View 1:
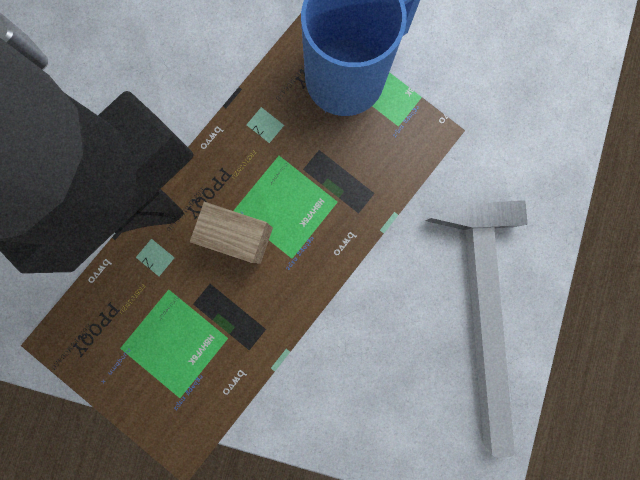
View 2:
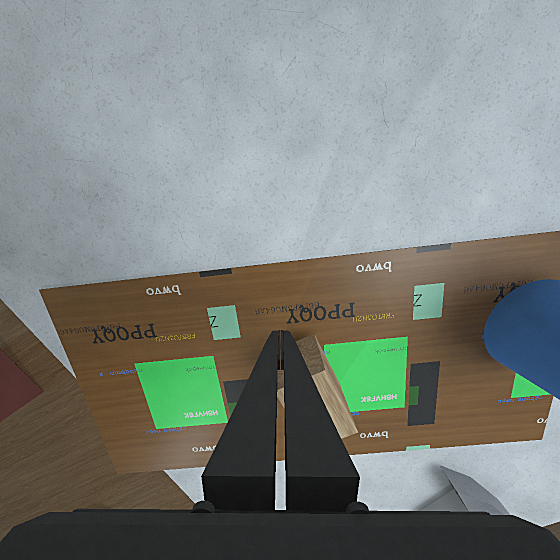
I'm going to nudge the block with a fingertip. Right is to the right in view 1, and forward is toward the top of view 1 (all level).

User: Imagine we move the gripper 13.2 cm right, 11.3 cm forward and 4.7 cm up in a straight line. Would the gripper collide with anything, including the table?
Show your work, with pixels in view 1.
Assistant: Path of the gripper's tip: [177, 216] to [322, 70]
Height above the table: 2.7 cm to 7.3 cm
After 17.0 cm, a finger hits the mug at [318, 52].
Answer: Yes.
